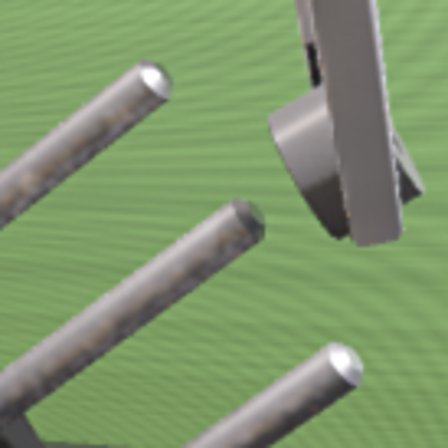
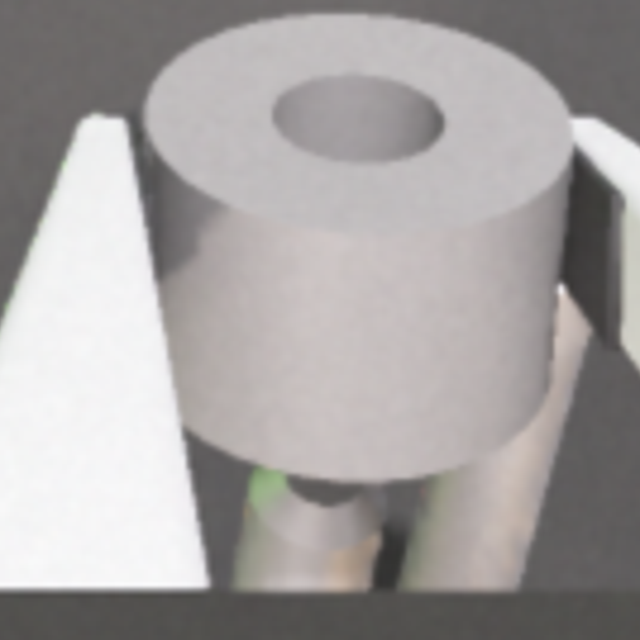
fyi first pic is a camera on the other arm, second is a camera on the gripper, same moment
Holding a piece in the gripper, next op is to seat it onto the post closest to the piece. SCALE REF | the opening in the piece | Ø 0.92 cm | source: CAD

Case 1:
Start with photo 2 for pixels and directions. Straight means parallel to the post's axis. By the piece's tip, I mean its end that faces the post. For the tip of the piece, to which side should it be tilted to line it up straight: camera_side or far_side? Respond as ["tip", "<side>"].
["tip", "far_side"]
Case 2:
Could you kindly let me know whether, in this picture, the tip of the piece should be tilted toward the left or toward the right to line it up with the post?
The tip should be tilted toward the left.
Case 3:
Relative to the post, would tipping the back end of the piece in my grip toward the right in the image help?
Yes
